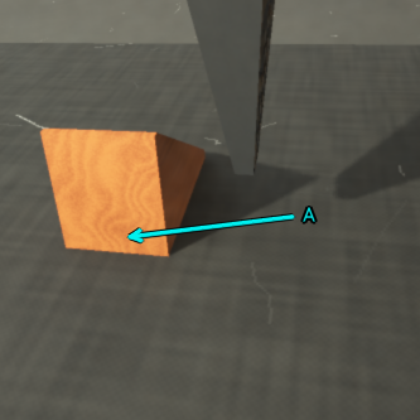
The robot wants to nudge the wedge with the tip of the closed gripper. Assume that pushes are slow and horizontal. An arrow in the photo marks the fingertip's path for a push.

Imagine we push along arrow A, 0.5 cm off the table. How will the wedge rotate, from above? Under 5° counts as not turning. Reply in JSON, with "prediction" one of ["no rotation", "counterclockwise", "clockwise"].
{"prediction": "clockwise"}

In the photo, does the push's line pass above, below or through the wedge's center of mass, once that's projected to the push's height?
Below it

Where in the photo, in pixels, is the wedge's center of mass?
[131, 175]

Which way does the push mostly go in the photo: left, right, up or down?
left

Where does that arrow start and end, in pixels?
From [292, 216] to [130, 236]
